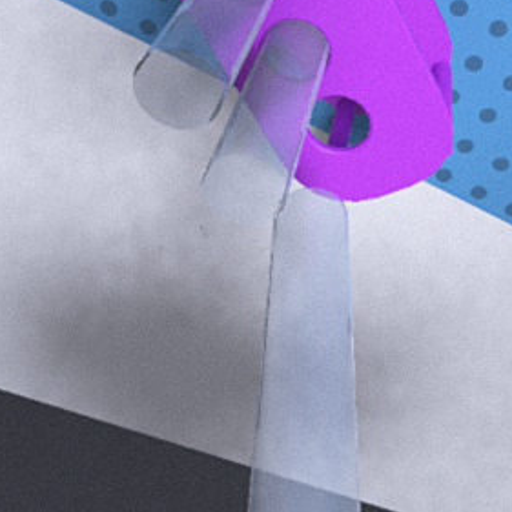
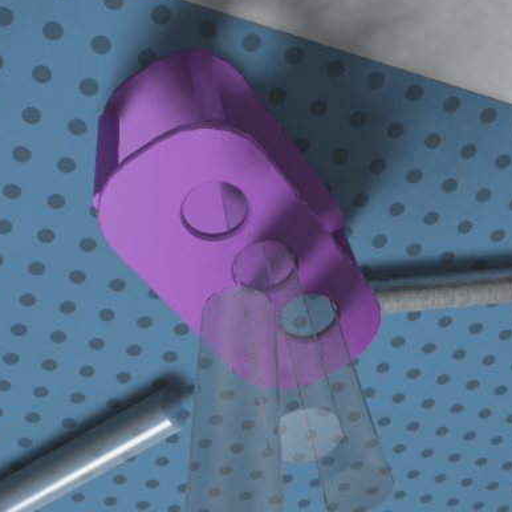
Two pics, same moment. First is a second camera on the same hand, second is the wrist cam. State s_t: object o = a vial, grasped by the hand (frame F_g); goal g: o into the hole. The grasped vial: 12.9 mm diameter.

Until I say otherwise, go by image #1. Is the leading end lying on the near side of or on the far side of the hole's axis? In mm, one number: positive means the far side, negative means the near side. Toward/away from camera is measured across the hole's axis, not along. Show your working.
Image #1: leading end at (311,214), hole at (337,125)
Image #2: leading end at (238,312), hole at (216,211)
Let g be the gap along the axis, d the offset away from image #1's camera, and s the offset to the right in image #1
s ≈ -1.1 mm
In image #1 it looks 15.9 mm out along the axis: 0.53 g + 0.85 d + 0.01 s = 15.9
In image #2 it looks 17.7 mm out along the axis: 0.55 g - 0.82 d - 0.16 s = 17.7
Solving: g = 31.0 mm, d = -0.6 mm
Answer: -0.6
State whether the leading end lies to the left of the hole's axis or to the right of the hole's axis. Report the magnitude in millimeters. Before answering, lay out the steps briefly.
Leading end at (311,214), hole at (337,125)
Gap along the axis ≈ 30.9 mm
Pushed straight in, it lands at (332,121)
Its miss has a component of 5.3 px left
Scale that way ≈ 4.84 px/mm
Offset = 5.3 / 4.84 = 1.1 mm
Answer: Left, 1.1 mm
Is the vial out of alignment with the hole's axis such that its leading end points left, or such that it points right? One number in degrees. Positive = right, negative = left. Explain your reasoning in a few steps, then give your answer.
Leading end at (311,214)
50 mm back along its center line: (304,482)
If it were straight, that would be at (249,473)
The difference has a component of 55.8 px right
At about 8.42 px/mm, that's 55.8 / 8.42 = 6.6 mm
Its tail end leans asin(6.6 / 50) = 8° that way, so its leading end points left
Answer: -8
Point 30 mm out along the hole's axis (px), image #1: (317,215)
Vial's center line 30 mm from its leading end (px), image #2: (235,451)
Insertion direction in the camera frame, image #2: [-0.13, -0.52, 0.84]
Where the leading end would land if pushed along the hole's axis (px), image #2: (221,214)
